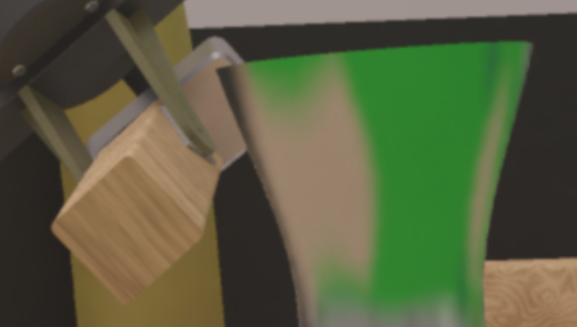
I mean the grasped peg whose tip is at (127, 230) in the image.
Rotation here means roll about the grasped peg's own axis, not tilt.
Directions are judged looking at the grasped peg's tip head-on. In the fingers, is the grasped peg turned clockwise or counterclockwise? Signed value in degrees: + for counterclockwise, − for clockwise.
2
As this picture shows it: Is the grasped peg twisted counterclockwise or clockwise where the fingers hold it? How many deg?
Counterclockwise, 2 deg
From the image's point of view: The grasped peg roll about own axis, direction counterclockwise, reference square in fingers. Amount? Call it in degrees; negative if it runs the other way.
2
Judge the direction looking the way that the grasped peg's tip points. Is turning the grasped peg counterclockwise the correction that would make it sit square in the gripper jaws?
Yes
